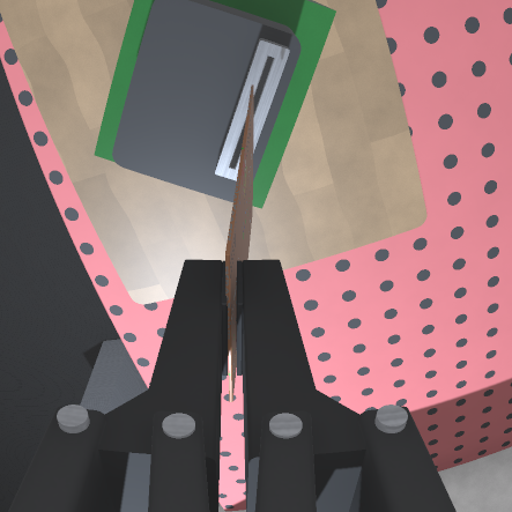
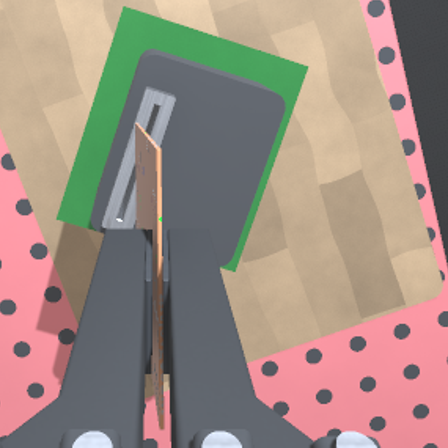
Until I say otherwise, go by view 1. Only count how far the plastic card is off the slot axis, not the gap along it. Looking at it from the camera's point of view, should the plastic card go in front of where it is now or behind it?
front

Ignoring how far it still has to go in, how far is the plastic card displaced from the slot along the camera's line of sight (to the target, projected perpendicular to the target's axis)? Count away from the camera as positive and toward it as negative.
+1.3 mm

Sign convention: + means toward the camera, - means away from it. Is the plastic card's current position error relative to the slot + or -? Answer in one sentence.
The error is -.

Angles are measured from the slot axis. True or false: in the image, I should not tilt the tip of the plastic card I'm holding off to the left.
False

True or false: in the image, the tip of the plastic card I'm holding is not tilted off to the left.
True

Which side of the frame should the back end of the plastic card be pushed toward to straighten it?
Right

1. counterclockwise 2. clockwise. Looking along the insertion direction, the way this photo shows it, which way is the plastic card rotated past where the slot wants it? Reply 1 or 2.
1

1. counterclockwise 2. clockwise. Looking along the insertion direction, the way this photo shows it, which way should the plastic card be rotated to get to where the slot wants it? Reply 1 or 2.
2

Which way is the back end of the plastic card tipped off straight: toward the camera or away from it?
The back end is tipped away from the camera.

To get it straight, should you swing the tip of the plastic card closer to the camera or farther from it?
farther
